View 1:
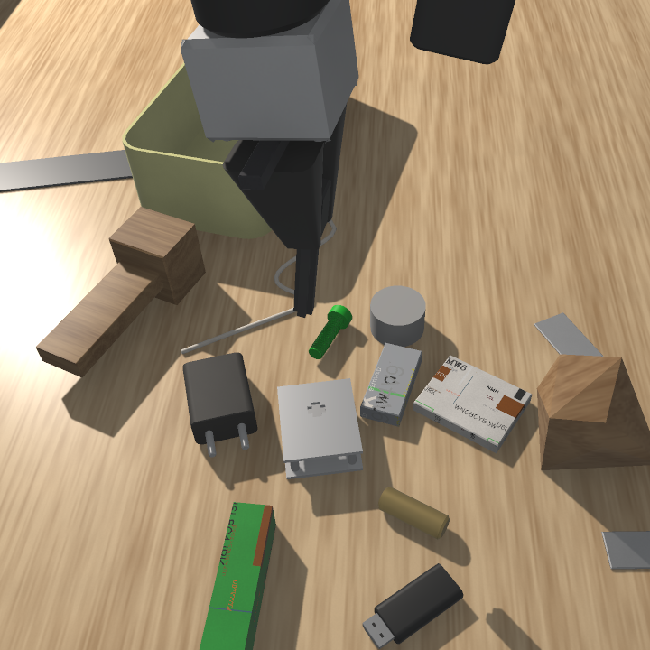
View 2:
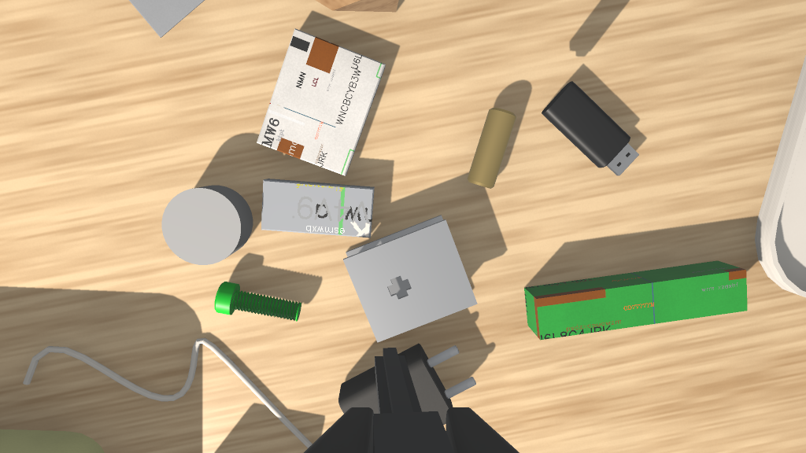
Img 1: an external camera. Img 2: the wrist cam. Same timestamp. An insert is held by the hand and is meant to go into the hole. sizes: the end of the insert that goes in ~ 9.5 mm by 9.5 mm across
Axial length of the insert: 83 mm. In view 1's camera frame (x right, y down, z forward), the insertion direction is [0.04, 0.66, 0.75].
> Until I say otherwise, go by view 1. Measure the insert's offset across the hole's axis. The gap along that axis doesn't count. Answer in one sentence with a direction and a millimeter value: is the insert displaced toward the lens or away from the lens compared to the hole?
It is displaced 7 mm away from the lens.

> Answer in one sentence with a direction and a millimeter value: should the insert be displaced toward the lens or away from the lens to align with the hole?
It should be displaced 7 mm toward the lens.
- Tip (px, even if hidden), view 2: [389, 362]

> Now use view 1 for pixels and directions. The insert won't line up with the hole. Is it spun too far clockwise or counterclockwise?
It's spun 21° too far clockwise.
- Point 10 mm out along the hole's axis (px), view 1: [315, 398]
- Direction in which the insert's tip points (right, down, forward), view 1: [-0.07, 0.61, 0.79]
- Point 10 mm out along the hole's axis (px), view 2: [400, 293]
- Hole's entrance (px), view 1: [316, 409]
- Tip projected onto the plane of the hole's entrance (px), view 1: [312, 400]
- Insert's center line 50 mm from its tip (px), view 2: [402, 427]
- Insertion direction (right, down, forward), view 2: [-0.04, -0.14, 0.99]
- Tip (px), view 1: [303, 310]

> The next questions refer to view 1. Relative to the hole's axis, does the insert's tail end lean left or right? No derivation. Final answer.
Right
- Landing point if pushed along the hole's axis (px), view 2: [387, 295]
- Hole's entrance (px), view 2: [399, 287]

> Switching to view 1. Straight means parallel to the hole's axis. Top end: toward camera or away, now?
toward

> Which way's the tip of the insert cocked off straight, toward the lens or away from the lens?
Away
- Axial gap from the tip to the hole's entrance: 76 mm

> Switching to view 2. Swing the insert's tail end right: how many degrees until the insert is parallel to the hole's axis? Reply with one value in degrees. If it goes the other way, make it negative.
-3

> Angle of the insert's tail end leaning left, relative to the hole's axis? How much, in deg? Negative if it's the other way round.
-3

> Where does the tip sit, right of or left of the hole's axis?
Left

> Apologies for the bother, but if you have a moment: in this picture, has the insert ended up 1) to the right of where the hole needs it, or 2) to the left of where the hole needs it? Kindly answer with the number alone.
2
